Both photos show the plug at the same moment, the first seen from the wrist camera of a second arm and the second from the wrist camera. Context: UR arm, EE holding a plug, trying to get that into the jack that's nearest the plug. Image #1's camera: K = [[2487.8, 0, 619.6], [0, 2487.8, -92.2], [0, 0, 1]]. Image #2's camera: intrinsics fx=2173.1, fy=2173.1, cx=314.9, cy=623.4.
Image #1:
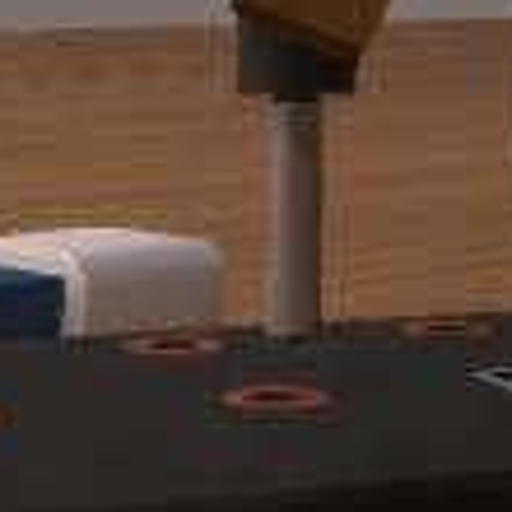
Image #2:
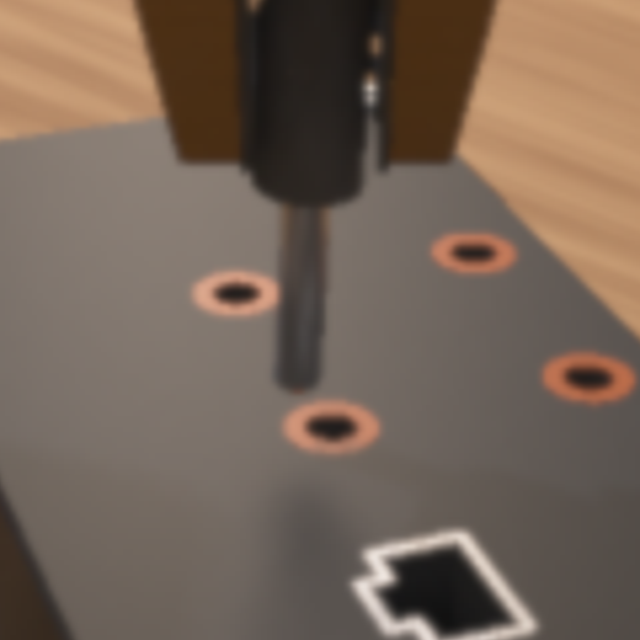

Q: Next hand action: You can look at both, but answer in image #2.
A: Swing the plug's upper end 2.2 degrees left, pivoting on its bottom. Shift the plug 3.0 mm right and 1.1 mm farther from the camera. Then guide it straight in.
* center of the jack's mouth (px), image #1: (276, 397)
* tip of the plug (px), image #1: (293, 340)
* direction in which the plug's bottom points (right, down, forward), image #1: [-0.01, 1.00, -0.04]
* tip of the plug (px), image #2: (296, 385)
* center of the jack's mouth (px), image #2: (331, 427)
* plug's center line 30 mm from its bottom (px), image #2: (315, 34)
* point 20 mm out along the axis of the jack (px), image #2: (336, 210)
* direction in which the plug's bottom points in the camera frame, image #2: [-0.05, 0.80, 0.59]
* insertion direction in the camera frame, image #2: [-0.01, 0.80, 0.61]
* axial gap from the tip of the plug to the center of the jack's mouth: 4.7 mm
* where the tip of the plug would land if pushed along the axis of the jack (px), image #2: (296, 433)
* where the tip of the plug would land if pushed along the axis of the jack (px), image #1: (291, 405)
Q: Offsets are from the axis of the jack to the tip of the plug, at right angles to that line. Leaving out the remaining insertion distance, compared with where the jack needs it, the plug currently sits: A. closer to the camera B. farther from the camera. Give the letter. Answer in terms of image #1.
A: A
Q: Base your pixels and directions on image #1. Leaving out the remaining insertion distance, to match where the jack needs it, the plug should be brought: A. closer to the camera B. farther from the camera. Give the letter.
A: B
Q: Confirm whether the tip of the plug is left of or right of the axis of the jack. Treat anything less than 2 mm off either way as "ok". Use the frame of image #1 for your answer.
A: ok
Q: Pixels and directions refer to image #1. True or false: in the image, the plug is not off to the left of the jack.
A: True
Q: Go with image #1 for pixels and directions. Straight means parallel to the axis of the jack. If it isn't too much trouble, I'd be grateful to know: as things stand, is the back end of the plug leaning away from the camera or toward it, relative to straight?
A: Away
